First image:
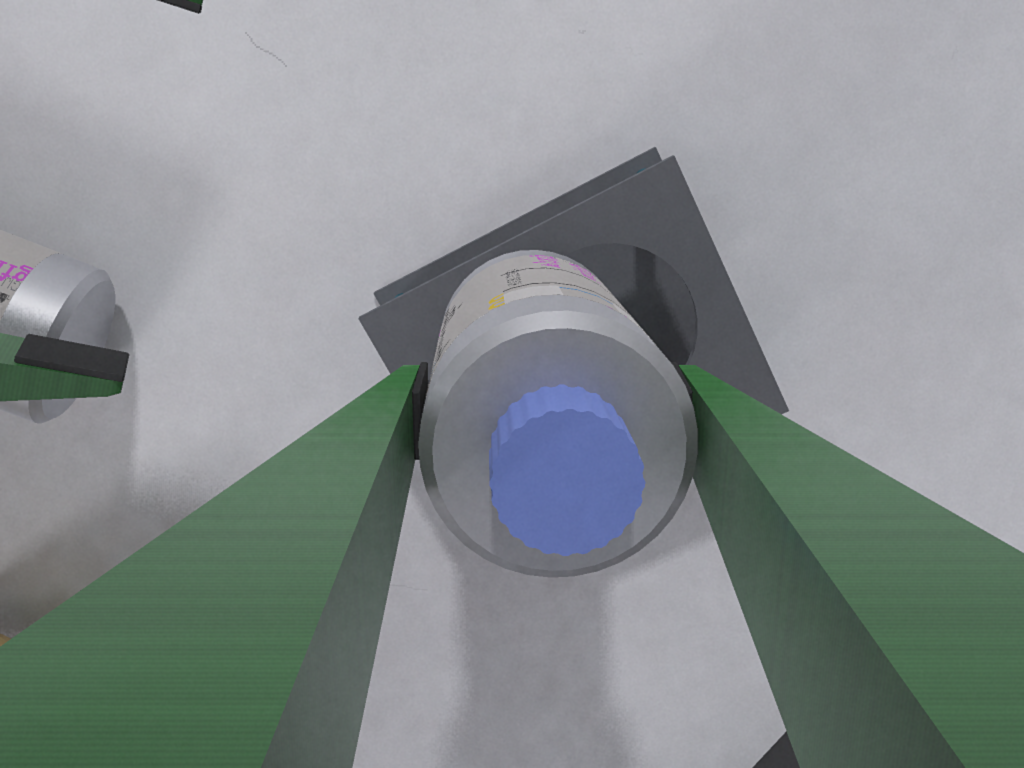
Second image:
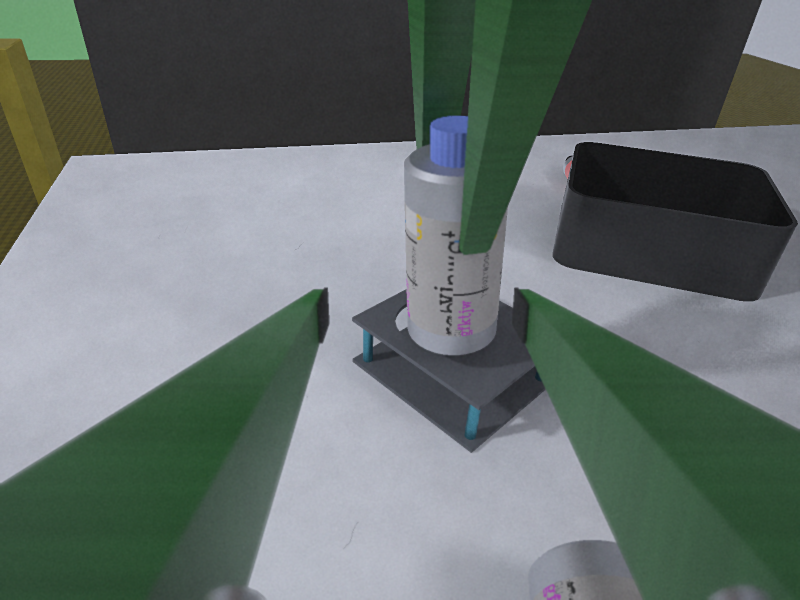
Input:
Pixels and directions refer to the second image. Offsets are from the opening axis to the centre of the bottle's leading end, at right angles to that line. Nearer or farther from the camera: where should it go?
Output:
farther
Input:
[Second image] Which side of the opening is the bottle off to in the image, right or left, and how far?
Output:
Right, 7 mm
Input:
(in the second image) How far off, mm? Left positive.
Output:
-7 mm
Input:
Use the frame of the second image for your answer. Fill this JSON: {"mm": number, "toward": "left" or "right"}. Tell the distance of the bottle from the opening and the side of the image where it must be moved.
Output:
{"mm": 7, "toward": "left"}
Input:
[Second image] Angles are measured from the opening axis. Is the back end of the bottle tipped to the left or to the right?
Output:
left
